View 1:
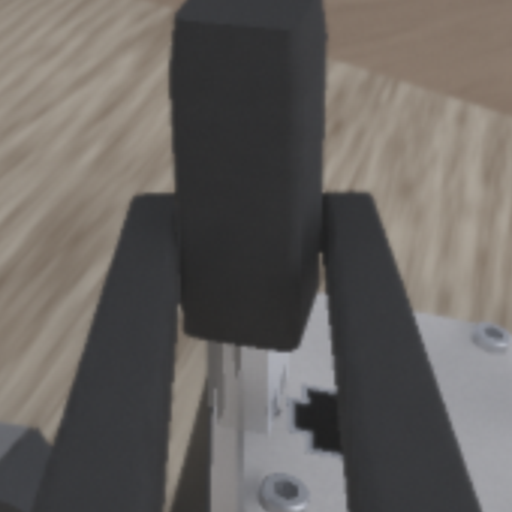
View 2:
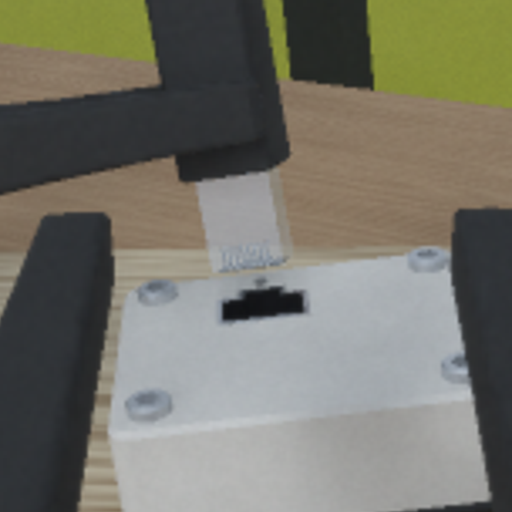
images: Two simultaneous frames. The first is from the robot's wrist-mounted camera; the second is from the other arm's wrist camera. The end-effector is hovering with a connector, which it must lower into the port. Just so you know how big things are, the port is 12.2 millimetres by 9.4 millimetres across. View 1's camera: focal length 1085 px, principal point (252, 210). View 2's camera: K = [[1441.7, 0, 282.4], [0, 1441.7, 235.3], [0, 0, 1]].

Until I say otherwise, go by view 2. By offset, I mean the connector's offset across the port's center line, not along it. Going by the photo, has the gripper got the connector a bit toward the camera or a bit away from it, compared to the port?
A bit away from the camera, 12 mm.

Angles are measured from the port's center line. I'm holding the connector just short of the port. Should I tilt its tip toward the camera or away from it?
Away from the camera.

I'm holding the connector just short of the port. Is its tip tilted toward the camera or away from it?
Toward the camera.

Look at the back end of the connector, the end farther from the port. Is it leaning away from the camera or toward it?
Away

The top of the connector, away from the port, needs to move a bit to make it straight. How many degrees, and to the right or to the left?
3° to the right

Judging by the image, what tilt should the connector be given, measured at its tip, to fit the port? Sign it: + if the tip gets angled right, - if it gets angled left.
-3°
